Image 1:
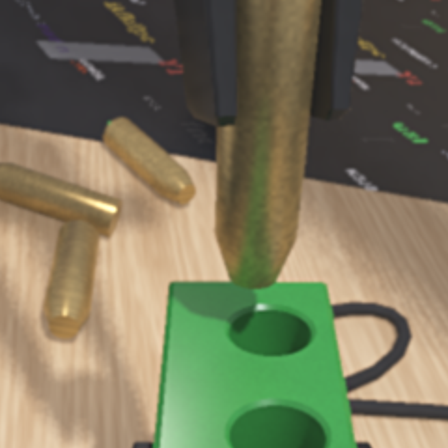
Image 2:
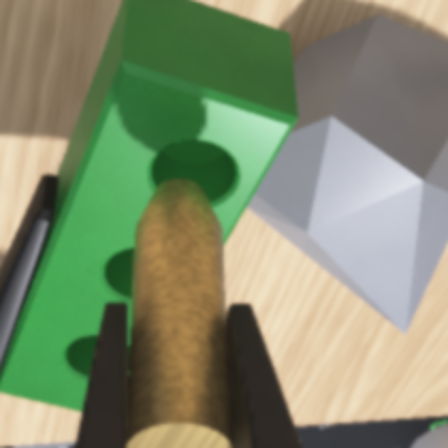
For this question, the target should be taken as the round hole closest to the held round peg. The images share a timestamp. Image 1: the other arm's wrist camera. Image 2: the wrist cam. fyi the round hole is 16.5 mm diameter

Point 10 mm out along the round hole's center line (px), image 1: x=272, y=286
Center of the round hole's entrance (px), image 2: x=193, y=176

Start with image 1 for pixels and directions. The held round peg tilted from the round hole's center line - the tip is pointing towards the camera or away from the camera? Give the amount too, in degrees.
0 degrees
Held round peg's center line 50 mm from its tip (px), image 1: x=271, y=2
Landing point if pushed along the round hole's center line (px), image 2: x=180, y=161
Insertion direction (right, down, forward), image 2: [0.03, -0.71, 0.70]
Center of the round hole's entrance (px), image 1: x=270, y=329
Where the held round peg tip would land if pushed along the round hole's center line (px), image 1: x=251, y=321

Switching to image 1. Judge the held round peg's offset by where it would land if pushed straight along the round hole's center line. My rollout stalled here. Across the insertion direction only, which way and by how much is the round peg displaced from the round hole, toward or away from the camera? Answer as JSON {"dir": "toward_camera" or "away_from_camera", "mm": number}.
{"dir": "away_from_camera", "mm": 2}

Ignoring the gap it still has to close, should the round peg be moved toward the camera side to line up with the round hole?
Yes

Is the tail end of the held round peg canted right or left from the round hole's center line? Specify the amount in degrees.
Right, 1 degree
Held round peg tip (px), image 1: x=252, y=276
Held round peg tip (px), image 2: x=178, y=198
